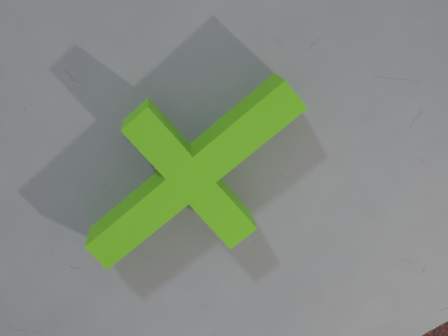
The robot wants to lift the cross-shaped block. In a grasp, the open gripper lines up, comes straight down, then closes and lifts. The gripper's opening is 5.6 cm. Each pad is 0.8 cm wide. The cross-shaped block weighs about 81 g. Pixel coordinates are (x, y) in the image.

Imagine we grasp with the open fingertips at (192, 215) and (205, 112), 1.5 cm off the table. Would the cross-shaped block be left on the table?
No.
